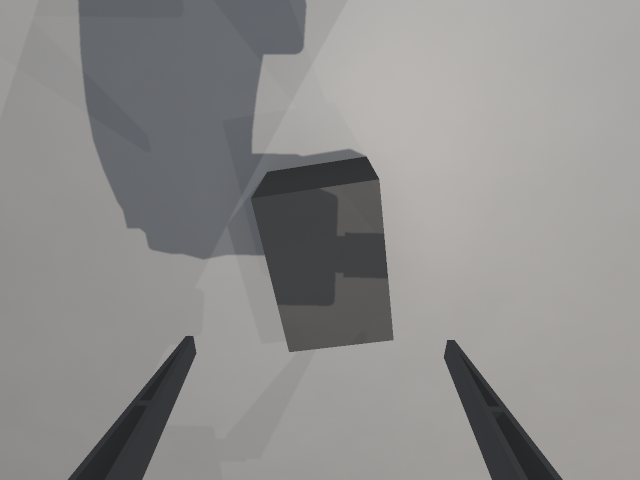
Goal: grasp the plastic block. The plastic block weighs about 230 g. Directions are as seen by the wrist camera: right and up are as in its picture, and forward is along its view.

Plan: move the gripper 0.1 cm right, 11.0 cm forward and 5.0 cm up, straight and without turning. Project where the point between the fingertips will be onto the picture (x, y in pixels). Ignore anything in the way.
(321, 222)

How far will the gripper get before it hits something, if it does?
About 10.0 cm

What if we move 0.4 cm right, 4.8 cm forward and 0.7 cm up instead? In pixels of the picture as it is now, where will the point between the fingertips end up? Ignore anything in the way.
(327, 303)

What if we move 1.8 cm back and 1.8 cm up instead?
(319, 305)

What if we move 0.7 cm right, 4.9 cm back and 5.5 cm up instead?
(354, 163)

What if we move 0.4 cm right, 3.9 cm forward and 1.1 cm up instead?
(328, 299)
